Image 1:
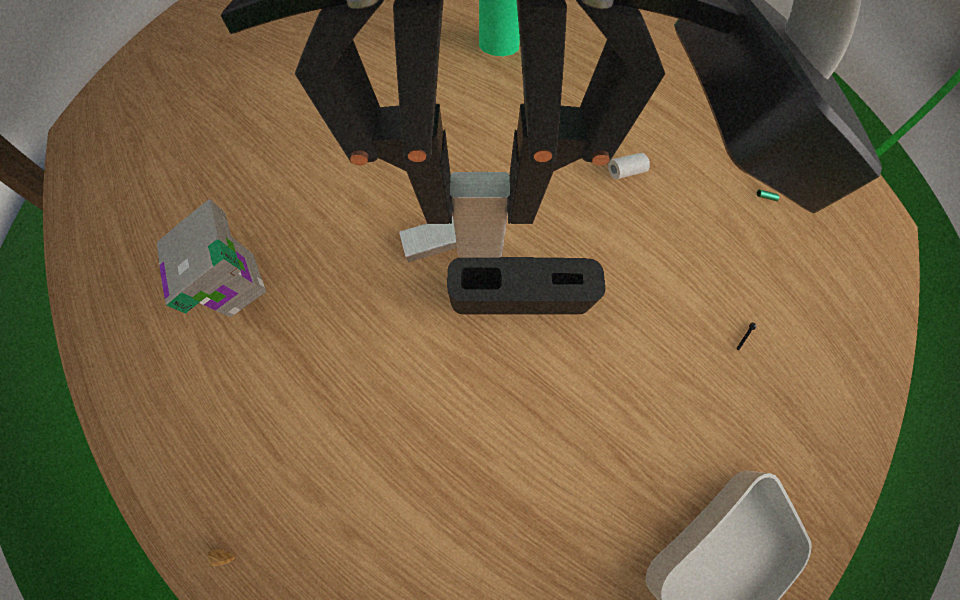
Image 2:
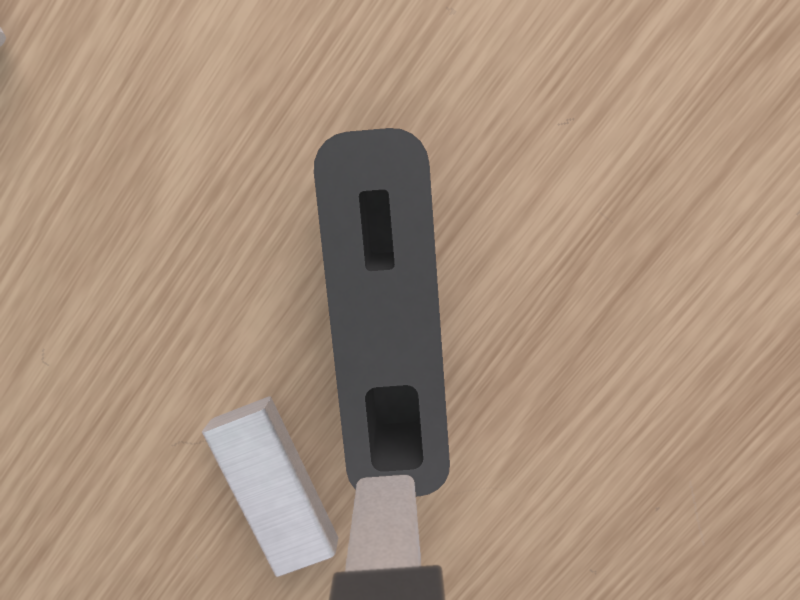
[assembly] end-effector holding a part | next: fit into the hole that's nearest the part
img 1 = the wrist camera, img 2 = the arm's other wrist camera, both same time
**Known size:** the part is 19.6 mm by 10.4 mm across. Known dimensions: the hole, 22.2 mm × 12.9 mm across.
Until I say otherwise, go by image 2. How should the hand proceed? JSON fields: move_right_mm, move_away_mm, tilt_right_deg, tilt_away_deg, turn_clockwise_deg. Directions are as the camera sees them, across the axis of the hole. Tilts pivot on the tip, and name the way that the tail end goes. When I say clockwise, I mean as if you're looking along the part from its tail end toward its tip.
{"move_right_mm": 0.4, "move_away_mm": -0.8, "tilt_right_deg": 0, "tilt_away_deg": 0, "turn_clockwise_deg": 0}
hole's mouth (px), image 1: (481,278)
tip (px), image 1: (480,247)
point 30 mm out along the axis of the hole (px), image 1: (481,256)
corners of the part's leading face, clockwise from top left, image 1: (458,236), (501,236), (502,257), (457,257)
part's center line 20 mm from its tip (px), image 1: (480,225)
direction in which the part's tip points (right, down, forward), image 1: [0.00, 0.29, 0.96]
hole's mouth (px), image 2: (394,429)
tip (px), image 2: (389,525)
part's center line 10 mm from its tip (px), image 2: (388,560)
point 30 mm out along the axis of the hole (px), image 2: (392,494)
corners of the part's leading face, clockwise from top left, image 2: (355,478), (413,474), (421,570), (365,574)
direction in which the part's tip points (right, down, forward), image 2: [0.00, -0.22, 0.97]
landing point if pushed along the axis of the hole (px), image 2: (392,432)
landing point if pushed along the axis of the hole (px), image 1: (479,277)
